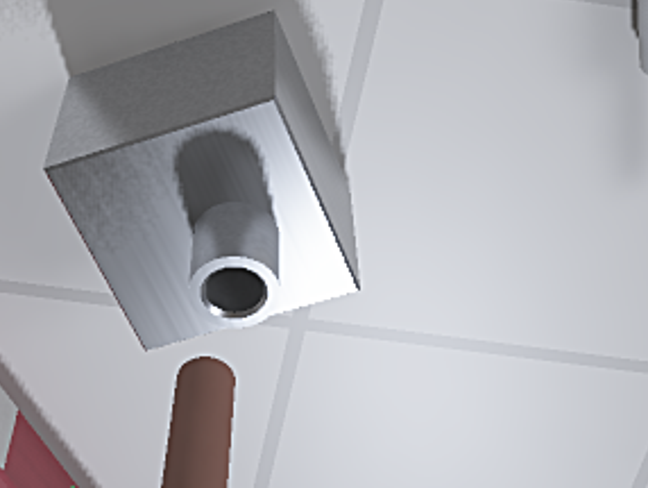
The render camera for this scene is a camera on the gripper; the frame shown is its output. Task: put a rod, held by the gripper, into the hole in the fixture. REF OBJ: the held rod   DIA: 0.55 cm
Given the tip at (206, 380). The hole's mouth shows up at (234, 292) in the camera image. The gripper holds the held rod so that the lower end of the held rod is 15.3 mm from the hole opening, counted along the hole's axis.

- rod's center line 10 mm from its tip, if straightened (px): (200, 469)
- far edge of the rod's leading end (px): (204, 403)
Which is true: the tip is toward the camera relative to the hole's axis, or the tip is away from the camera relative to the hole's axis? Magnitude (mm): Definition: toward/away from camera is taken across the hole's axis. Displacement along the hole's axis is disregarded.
toward, 3 mm
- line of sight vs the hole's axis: 41.9°
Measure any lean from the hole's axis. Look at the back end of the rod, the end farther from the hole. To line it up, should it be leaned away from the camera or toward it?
Away
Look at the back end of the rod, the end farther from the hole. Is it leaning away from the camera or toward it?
Toward it
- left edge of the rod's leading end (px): (176, 378)
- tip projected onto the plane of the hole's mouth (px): (212, 269)
